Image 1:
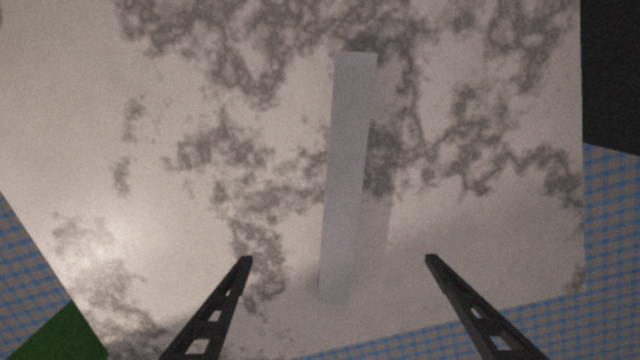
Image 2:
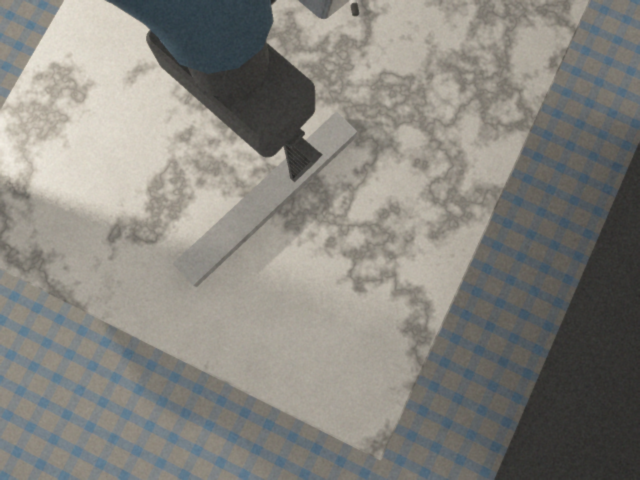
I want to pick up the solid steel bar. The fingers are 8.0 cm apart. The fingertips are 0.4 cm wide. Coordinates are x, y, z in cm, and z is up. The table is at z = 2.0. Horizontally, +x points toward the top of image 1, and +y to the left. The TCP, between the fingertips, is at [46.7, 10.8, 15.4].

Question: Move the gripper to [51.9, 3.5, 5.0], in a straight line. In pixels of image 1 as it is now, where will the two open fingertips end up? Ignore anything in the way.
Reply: [375, 117] and [484, 116]

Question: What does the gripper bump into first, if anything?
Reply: Nothing

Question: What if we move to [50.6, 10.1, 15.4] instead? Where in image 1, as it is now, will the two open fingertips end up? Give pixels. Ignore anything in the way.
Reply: [263, 179] and [451, 178]

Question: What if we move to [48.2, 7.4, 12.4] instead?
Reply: [324, 203] and [471, 202]

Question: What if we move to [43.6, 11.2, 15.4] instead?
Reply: [248, 313] and [409, 312]

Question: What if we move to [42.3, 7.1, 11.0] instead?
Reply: [329, 280] and [452, 278]

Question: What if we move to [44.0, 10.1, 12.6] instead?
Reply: [277, 272] and [415, 270]

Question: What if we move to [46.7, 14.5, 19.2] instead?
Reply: [124, 321] and [355, 319]

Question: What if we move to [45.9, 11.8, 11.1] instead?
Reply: [252, 231] and [384, 230]
